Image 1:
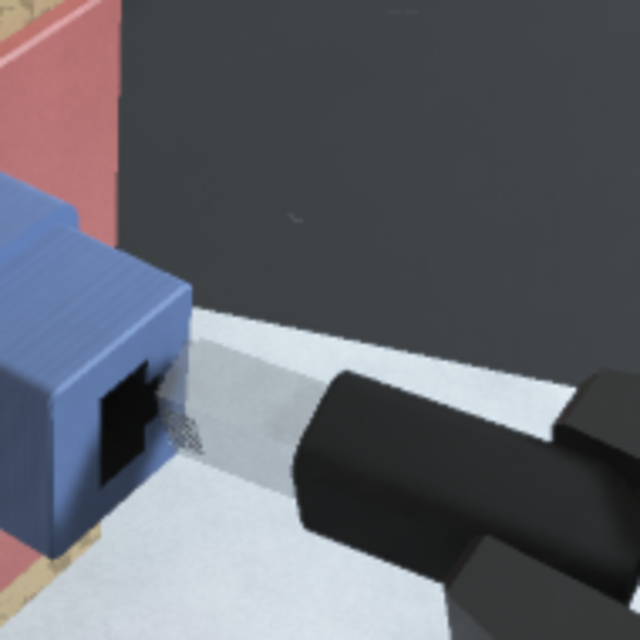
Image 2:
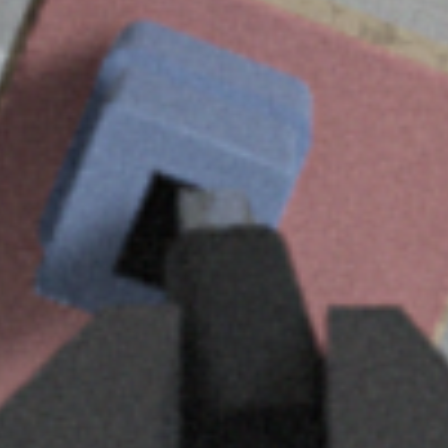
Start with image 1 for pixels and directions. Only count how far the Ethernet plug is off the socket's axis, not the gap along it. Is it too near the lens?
No

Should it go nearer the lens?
Yes

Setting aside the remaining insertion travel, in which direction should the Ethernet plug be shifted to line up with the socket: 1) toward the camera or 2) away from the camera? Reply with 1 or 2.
1

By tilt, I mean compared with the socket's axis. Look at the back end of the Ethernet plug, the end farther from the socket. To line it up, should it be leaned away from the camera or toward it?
Toward it

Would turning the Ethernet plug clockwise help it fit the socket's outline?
Yes.

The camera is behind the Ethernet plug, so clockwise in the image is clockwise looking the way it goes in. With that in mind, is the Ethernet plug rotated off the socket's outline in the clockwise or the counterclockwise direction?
It's rotated off in the counterclockwise direction.

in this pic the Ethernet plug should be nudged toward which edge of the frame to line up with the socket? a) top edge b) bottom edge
b

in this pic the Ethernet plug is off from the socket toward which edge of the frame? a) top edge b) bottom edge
a

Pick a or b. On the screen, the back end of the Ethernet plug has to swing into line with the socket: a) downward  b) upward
a

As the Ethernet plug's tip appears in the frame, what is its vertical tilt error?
Tip tilted down

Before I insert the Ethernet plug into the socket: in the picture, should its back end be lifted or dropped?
Dropped
